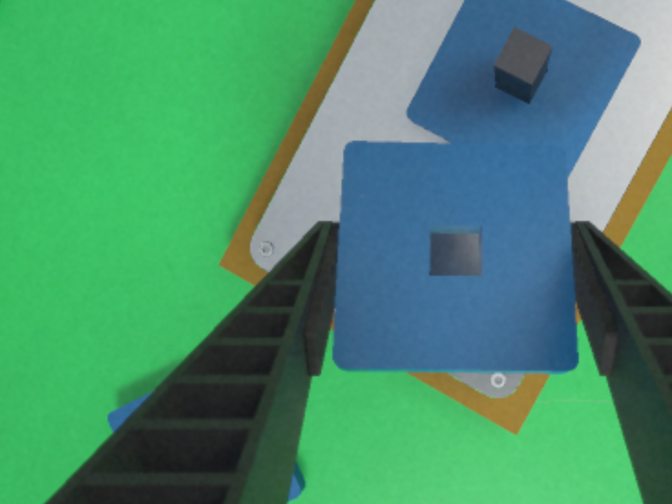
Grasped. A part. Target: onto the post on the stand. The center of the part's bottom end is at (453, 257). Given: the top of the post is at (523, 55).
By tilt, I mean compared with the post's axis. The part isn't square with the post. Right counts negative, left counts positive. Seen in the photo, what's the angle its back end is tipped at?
-9°
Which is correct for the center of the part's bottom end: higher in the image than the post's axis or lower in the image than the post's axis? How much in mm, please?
lower, 44 mm
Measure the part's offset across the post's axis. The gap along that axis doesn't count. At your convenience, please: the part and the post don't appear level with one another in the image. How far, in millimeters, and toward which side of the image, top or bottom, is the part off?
Toward the bottom, 44 mm
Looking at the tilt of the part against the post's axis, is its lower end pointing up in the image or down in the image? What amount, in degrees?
down, 18°
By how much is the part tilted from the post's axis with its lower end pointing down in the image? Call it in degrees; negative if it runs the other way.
18
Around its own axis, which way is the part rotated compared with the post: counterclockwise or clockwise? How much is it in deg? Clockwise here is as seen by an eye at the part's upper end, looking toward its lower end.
counterclockwise, 28°
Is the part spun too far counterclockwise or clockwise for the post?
Counterclockwise
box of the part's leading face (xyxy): [334, 151, 572, 374]
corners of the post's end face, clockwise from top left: (514, 26), (552, 45), (532, 84), (493, 65)
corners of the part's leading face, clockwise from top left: (346, 151), (559, 156), (572, 374), (334, 371)
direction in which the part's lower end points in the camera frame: [-0.04, 0.32, 0.95]
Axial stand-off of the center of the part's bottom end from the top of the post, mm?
Can't tell exactly from nearly end-on: probably 10 to 26 mm. A side view would help.
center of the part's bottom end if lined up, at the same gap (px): (524, 35)
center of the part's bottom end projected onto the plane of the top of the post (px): (459, 253)
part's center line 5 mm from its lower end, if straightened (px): (451, 258)
